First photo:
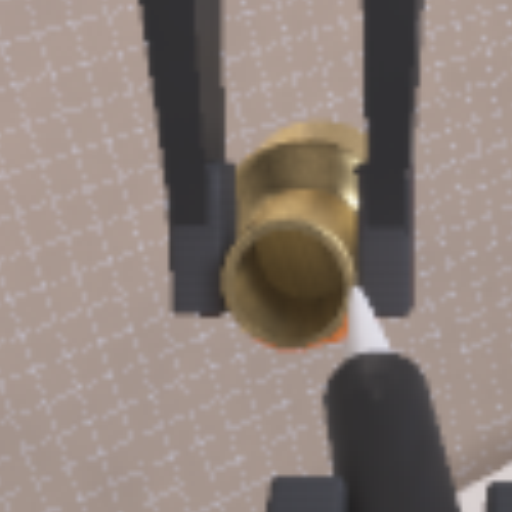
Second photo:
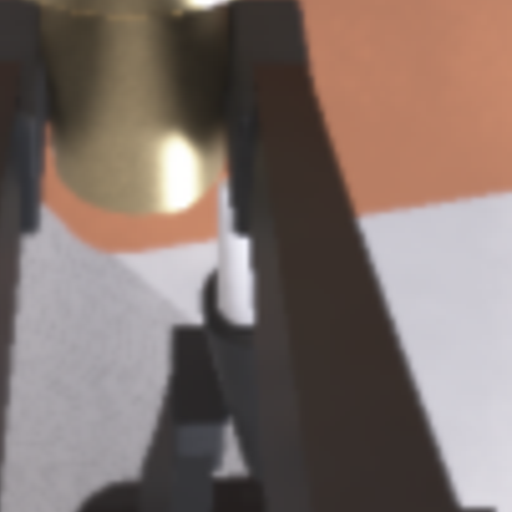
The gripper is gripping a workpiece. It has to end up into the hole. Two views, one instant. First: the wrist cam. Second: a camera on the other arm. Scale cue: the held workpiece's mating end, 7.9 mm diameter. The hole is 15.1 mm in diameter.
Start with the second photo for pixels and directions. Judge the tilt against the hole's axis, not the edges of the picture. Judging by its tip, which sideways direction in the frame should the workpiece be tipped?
Right
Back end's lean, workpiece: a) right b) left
a
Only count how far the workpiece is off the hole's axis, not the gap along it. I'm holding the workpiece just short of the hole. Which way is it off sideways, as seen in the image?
Right.
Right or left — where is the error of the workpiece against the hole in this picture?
Right
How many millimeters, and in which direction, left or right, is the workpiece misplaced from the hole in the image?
9.3 mm, right
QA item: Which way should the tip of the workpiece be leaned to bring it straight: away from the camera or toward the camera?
The tip should be leaned 14° away from the camera.
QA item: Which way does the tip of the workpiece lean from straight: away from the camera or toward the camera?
The tip leans 14° toward the camera.
